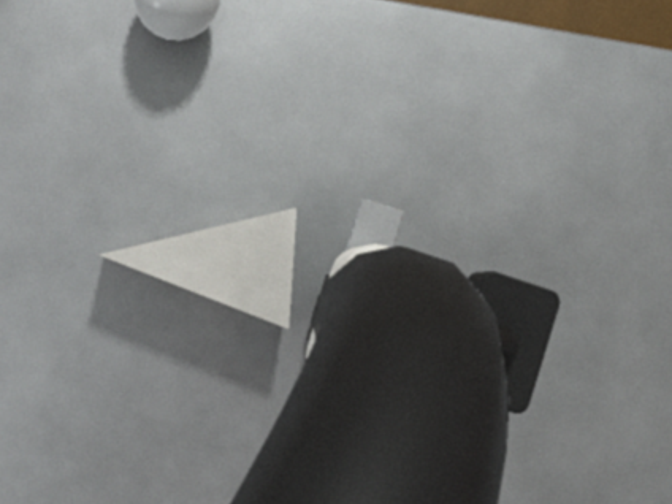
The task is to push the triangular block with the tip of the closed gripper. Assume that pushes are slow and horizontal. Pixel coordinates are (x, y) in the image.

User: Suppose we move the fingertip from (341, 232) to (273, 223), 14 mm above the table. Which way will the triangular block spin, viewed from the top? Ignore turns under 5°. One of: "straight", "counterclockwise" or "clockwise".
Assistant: counterclockwise
